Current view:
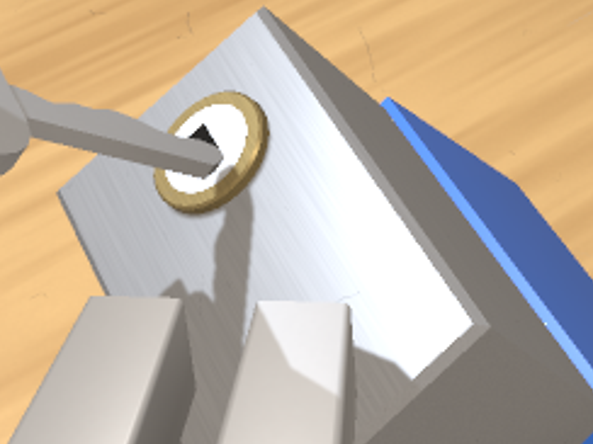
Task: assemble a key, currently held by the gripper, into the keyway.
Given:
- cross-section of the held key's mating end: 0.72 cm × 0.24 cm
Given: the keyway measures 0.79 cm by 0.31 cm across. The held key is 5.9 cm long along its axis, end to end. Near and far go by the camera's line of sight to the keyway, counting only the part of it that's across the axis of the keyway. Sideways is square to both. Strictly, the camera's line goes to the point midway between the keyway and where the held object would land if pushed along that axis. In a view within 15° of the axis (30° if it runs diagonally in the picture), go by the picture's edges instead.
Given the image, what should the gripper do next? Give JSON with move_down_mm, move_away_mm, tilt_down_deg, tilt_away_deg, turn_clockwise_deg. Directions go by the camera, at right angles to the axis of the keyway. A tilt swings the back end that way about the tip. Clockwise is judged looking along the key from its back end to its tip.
{"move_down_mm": -0.4, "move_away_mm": 5.4, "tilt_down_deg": -16, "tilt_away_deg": -3, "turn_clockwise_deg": 0}
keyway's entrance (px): (205, 148)
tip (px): (216, 159)
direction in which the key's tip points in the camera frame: [0.59, 0.29, 0.76]
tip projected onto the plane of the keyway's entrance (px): (226, 166)
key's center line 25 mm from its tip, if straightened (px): (89, 70)
